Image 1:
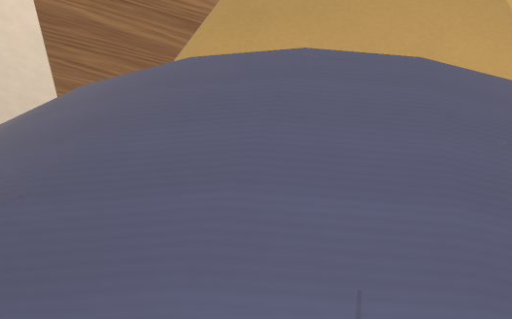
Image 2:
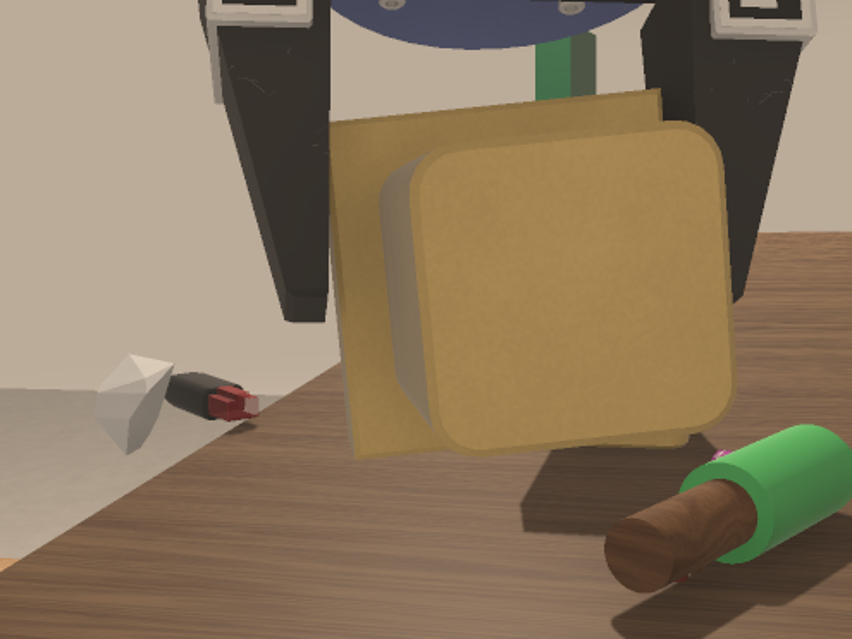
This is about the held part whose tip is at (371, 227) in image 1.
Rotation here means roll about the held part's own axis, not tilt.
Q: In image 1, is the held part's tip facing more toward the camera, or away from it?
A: Away

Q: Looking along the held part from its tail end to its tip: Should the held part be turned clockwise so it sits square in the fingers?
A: No

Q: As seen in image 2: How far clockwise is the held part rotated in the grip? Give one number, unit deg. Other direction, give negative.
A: -7

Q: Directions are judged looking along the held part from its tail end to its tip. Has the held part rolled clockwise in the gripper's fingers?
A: Yes

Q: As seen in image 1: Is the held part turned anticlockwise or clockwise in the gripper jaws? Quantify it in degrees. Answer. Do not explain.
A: Clockwise, 7°
